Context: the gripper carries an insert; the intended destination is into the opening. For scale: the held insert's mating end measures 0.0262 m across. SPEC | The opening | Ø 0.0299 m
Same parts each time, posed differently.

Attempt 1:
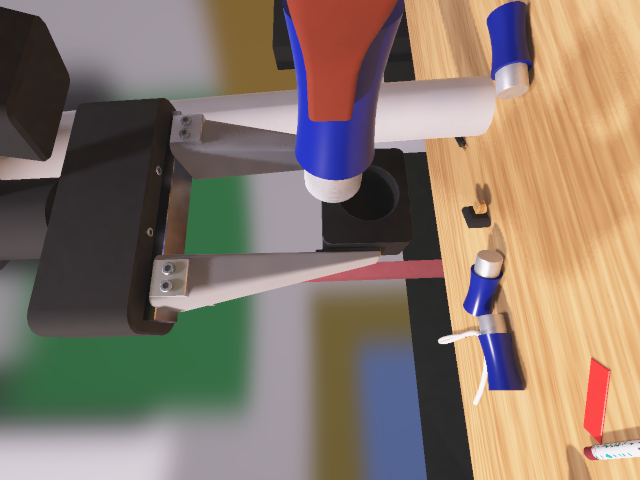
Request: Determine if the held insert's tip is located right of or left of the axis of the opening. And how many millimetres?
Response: Left, 17.7 mm

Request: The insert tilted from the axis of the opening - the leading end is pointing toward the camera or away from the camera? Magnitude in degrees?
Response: Toward, 12 degrees
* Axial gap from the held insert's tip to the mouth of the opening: 11.5 mm

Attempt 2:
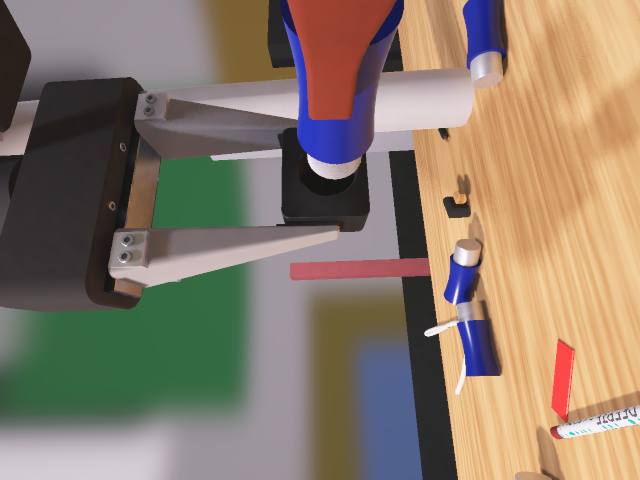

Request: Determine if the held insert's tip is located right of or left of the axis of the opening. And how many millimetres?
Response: Right, 3.2 mm

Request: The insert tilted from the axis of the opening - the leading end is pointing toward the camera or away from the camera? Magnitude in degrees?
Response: 0 degrees

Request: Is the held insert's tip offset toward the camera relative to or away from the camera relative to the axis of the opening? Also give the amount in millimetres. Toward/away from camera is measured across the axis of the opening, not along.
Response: Away, 1.1 mm

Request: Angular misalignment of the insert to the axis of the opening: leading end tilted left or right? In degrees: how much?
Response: Right, 1 degree
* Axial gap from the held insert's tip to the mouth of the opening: 9.7 mm

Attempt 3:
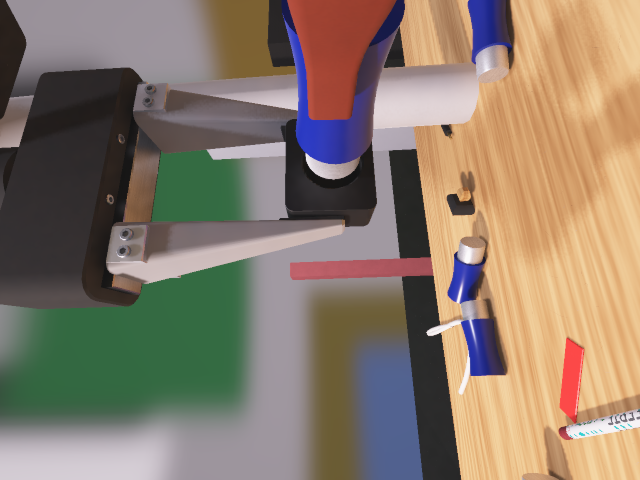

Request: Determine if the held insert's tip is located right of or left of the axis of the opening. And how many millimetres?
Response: 0.0 mm

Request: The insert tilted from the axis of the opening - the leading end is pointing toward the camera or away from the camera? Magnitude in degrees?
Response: 0 degrees

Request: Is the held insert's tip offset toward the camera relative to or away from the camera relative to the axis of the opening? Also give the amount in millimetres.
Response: 0.0 mm

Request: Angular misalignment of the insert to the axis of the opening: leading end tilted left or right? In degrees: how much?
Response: 0 degrees
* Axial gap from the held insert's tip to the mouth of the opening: 3.7 mm

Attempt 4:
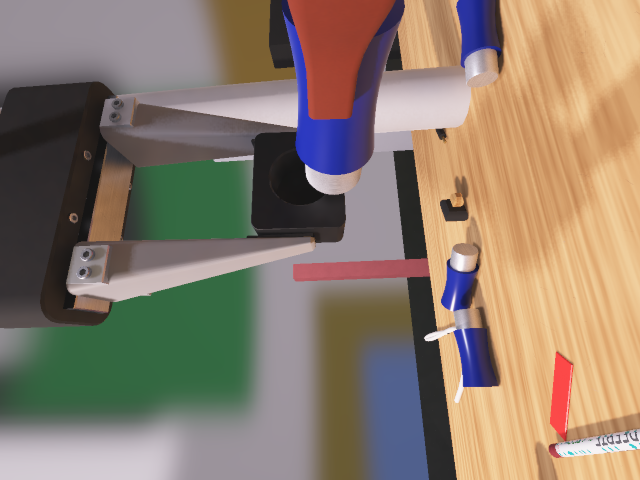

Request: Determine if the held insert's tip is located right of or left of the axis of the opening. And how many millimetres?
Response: Right, 15.4 mm

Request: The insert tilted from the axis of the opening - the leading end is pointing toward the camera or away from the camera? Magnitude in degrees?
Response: Toward, 7 degrees

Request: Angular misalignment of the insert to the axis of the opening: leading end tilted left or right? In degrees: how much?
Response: Left, 1 degree
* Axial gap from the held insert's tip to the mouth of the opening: 1.8 mm

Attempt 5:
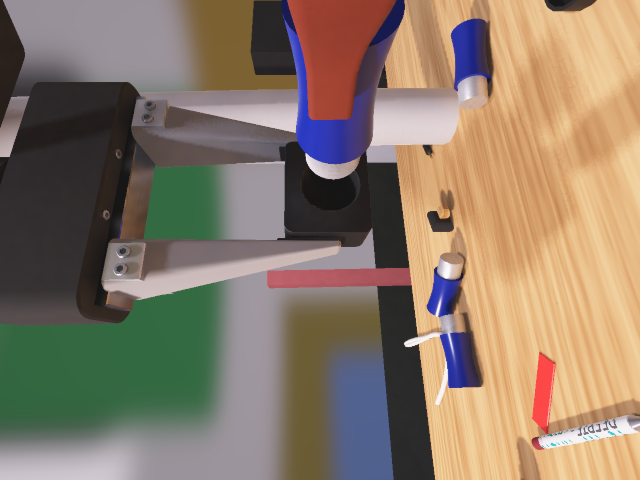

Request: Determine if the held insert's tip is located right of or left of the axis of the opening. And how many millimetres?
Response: Left, 1.5 mm

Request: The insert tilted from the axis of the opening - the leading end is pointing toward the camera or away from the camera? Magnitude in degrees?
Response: Away, 2 degrees

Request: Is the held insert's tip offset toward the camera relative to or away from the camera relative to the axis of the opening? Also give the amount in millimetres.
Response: Away, 7.6 mm

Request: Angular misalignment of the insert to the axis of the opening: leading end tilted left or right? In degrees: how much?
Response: Right, 4 degrees
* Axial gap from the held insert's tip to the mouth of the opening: 13.0 mm

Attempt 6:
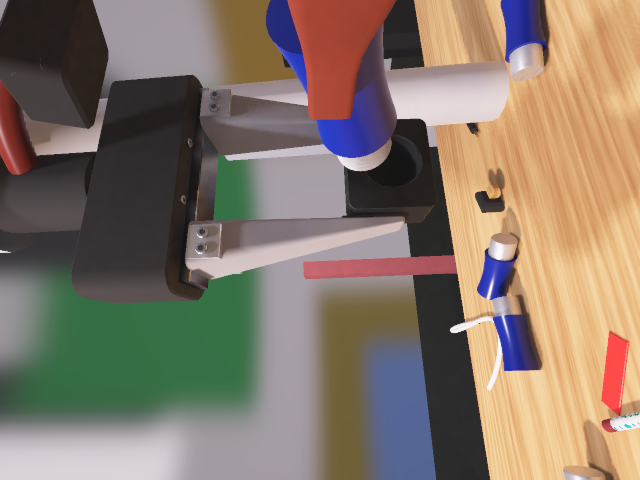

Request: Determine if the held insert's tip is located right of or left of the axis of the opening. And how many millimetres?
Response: Left, 15.0 mm

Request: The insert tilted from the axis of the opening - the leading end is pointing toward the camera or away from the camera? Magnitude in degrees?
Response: Away, 6 degrees

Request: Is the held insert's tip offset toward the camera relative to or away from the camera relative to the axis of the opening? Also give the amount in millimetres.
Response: Toward, 5.4 mm

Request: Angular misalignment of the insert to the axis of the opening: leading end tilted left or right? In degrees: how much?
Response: Right, 13 degrees
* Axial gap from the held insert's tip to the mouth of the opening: 13.7 mm

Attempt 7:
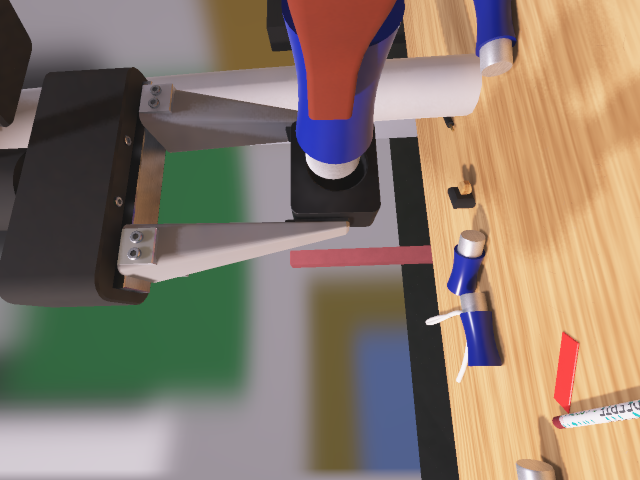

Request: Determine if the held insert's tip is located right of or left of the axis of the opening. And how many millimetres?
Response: Left, 2.5 mm

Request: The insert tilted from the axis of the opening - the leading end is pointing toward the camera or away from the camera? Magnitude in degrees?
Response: Toward, 2 degrees

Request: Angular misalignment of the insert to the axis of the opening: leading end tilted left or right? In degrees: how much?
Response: 0 degrees
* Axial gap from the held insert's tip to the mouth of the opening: 6.1 mm

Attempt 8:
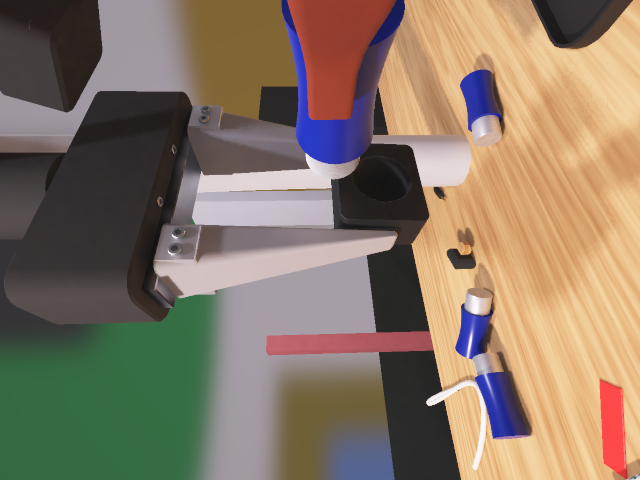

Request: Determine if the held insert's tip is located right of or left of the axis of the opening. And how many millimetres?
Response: Left, 26.7 mm

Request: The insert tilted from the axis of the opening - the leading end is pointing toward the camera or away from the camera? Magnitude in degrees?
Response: Away, 14 degrees

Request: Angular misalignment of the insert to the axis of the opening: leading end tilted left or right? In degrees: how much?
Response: Right, 1 degree
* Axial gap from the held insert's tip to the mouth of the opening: 11.2 mm
